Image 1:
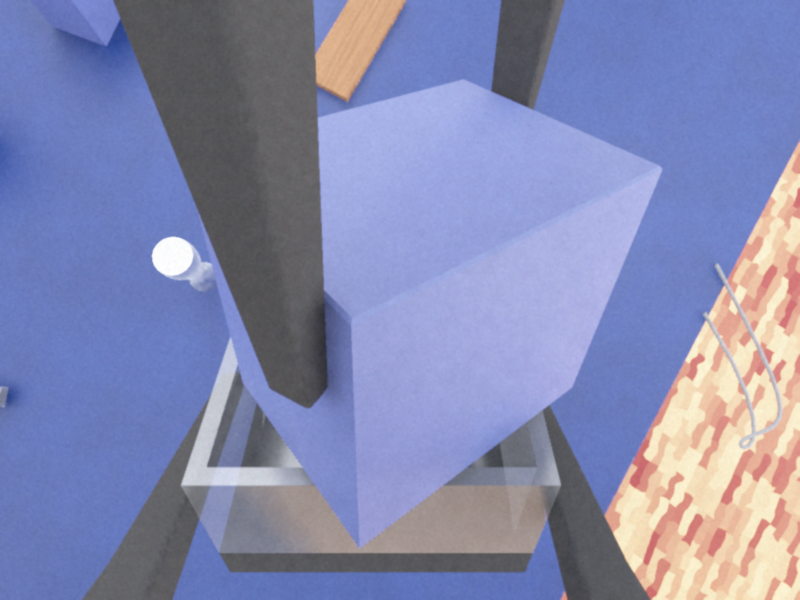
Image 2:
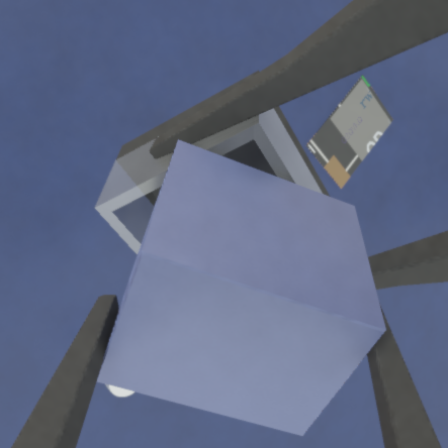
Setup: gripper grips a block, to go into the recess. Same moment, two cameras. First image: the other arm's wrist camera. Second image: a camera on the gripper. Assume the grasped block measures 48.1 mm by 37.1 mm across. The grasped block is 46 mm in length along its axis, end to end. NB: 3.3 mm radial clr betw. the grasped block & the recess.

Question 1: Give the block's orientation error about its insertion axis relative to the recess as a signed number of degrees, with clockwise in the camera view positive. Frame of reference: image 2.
-38°
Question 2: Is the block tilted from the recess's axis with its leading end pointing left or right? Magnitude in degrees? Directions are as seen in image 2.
right, 1°
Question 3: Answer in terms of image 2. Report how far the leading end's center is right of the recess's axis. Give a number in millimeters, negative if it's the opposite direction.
2.0
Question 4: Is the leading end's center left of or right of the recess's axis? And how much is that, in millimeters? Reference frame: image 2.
right, 2.0 mm
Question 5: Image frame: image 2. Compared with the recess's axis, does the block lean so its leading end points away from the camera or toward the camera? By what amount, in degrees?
away, 2°
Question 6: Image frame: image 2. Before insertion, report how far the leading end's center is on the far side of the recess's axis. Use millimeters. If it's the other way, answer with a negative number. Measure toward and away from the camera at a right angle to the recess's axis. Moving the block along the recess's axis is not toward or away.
-8.8
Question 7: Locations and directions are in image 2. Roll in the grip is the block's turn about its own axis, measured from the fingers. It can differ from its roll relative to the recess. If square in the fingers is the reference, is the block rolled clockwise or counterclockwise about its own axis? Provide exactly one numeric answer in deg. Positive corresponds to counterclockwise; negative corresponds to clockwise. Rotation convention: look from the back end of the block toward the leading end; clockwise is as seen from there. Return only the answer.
-22
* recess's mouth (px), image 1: (376, 366)
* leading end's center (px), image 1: (408, 386)
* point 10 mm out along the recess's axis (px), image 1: (374, 330)
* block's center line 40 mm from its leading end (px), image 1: (423, 197)
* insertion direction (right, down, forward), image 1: [0.00, 0.74, 0.67]
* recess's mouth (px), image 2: (234, 249)
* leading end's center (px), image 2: (242, 229)
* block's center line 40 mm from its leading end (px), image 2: (235, 337)
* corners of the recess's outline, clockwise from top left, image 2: (111, 211), (253, 139), (344, 284), (219, 333)
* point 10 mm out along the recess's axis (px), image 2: (233, 273)
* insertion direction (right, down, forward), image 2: [0.00, -0.61, 0.80]
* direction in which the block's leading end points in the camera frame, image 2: [0.01, -0.58, 0.82]
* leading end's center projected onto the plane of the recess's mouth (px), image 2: (242, 225)
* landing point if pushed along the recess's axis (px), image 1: (408, 392)
